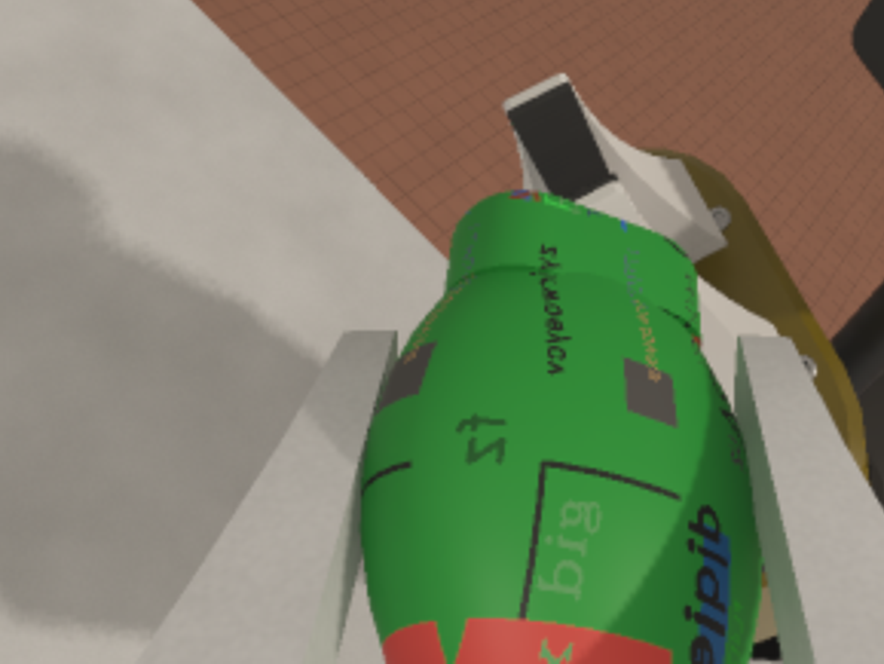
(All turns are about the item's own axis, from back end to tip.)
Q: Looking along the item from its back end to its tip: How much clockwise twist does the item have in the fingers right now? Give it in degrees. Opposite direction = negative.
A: +27
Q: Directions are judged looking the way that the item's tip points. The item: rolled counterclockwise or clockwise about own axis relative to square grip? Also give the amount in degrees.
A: Clockwise, 27°
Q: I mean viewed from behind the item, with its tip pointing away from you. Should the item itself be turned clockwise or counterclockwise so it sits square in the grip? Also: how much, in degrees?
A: Counterclockwise, 27°
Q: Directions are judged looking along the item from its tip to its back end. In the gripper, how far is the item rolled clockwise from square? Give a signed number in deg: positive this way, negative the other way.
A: -27
